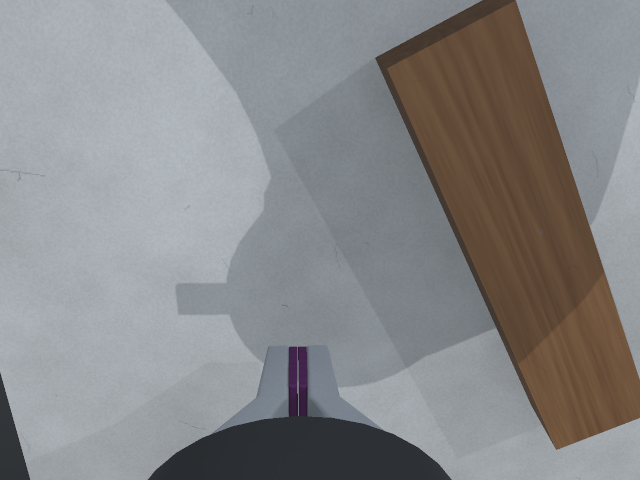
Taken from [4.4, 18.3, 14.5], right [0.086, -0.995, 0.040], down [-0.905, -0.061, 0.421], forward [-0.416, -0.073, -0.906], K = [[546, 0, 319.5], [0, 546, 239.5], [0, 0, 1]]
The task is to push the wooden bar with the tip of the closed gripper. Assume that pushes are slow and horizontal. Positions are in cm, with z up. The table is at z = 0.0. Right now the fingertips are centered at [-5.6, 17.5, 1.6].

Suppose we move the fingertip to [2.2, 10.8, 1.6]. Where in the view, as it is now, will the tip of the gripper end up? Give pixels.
[598, 117]

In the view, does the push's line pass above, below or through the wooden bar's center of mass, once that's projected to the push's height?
Above it

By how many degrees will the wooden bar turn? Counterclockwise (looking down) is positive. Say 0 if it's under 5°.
-38
